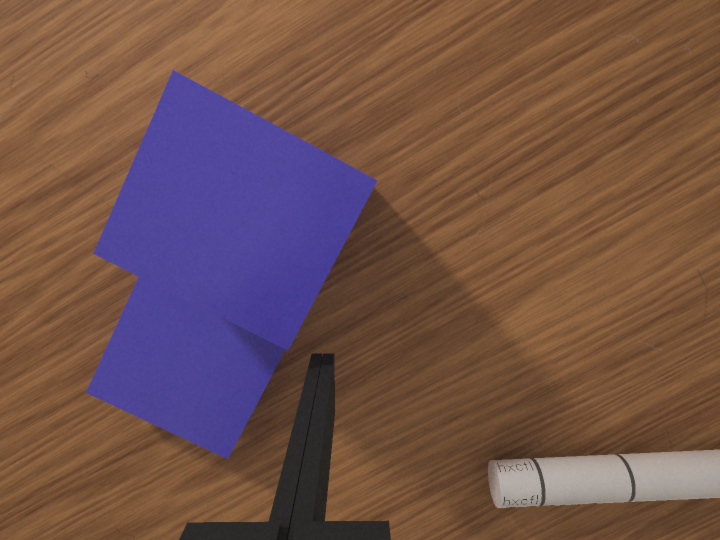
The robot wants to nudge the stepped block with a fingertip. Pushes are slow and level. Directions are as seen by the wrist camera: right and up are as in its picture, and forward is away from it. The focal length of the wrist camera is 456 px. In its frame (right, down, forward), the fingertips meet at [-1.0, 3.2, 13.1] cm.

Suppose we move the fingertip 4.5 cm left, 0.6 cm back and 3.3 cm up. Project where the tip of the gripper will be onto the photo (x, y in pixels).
[156, 265]

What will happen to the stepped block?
It slides along with almost no turn.

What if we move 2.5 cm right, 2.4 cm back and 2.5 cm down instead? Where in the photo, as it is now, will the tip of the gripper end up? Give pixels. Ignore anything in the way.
[421, 512]

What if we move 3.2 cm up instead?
[323, 270]
